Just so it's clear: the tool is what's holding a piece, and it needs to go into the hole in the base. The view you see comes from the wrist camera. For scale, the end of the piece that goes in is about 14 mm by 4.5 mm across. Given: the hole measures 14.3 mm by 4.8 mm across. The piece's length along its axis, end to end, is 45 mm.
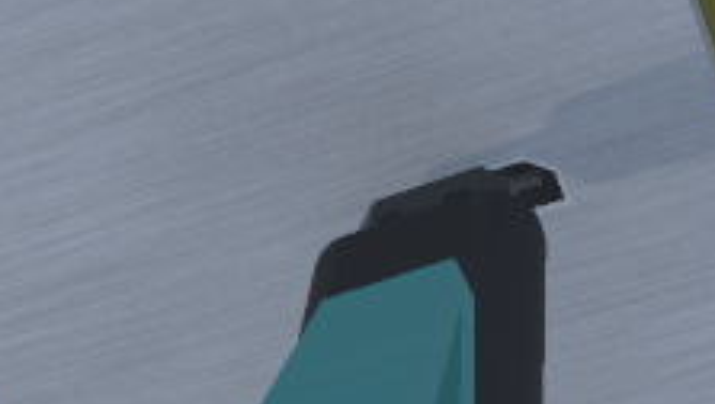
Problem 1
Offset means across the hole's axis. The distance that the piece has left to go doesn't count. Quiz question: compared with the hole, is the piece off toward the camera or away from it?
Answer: Toward it
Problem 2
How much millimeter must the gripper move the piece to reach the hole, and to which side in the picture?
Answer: 3.7 mm to the right
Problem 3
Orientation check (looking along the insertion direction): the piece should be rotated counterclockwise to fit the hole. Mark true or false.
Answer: False
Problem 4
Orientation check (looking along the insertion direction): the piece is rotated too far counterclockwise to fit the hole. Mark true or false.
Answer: True
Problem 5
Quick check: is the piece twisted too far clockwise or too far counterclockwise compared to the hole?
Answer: counterclockwise
